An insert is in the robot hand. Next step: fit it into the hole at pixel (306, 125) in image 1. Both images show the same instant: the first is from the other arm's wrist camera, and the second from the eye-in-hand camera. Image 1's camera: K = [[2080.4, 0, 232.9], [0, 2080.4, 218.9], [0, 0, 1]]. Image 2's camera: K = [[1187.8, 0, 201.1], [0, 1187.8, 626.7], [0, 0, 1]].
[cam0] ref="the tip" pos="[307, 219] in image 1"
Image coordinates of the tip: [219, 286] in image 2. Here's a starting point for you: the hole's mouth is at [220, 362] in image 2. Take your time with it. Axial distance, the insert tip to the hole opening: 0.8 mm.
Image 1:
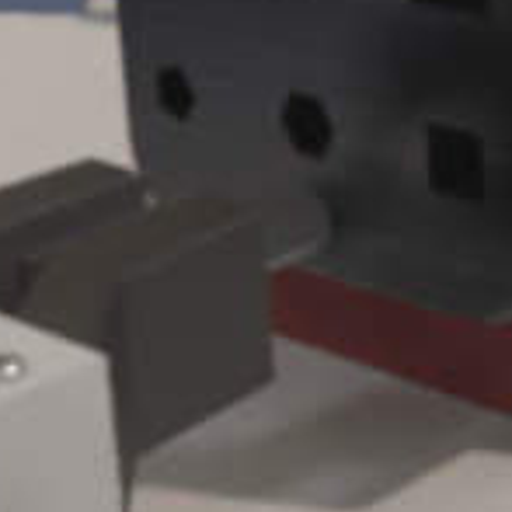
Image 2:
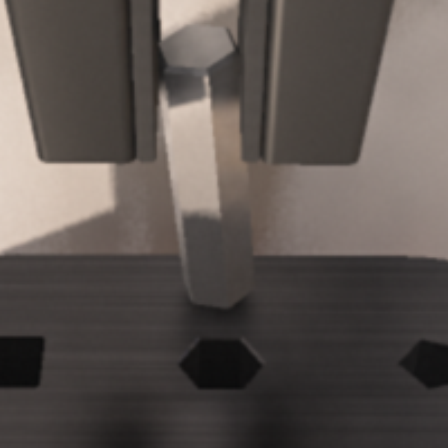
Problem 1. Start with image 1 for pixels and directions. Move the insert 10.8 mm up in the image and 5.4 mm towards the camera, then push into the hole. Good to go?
No. Tilt the insert's tail end 7° away from the camera, pivoting on its tip. Roll it 16° counterclockwise, as seen from its tail end. Then make that move, and push it straight in.
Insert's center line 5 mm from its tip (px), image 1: [282, 229]
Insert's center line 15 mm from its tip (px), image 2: [209, 177]
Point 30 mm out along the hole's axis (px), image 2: [227, 107]
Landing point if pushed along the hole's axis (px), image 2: [219, 291]
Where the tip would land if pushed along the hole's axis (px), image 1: [312, 217]

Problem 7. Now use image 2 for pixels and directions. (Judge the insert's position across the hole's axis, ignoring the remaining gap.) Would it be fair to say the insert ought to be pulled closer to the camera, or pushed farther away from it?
pulled

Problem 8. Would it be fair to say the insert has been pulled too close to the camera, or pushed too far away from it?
pushed
